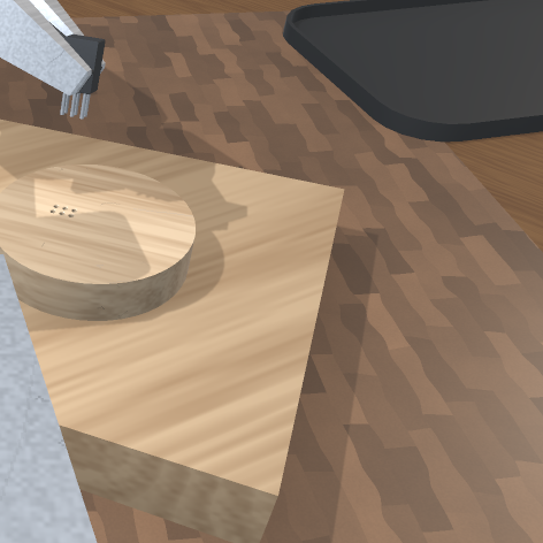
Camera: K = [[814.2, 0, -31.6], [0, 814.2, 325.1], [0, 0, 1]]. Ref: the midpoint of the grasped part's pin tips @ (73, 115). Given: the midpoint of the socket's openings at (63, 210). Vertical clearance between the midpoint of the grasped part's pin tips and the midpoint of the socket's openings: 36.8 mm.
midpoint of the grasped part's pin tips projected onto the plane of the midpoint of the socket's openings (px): (66, 206)
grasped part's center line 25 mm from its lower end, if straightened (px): (78, 44)
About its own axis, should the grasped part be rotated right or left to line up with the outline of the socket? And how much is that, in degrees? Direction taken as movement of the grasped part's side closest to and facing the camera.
right, 1°
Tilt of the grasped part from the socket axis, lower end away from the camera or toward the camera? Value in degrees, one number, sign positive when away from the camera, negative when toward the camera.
-15
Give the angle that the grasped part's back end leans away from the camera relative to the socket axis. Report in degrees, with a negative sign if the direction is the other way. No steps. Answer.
15
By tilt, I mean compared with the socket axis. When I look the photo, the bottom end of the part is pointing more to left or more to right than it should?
left
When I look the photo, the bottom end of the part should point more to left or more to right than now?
right
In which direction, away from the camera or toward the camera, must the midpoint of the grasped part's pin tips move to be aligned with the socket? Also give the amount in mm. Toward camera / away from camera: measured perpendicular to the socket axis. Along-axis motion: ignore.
toward, 3.2 mm
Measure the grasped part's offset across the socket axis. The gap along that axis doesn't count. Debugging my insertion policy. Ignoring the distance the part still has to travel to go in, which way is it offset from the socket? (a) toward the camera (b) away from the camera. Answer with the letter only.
b
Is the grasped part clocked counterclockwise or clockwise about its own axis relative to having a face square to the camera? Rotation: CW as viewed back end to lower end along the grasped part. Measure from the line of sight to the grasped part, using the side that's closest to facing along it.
clockwise
